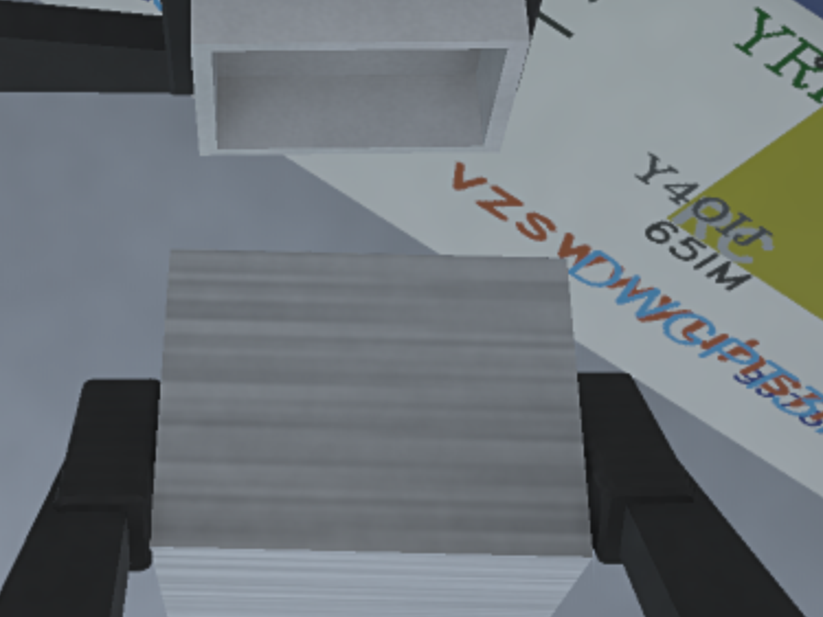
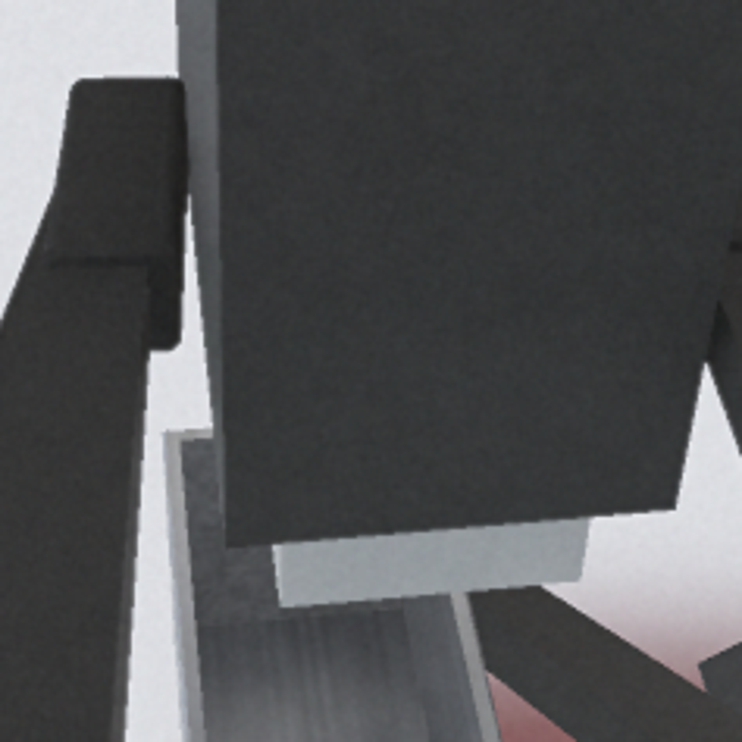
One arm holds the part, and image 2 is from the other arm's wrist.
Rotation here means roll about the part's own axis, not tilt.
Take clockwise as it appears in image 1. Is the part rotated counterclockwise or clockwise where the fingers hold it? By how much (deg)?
0°
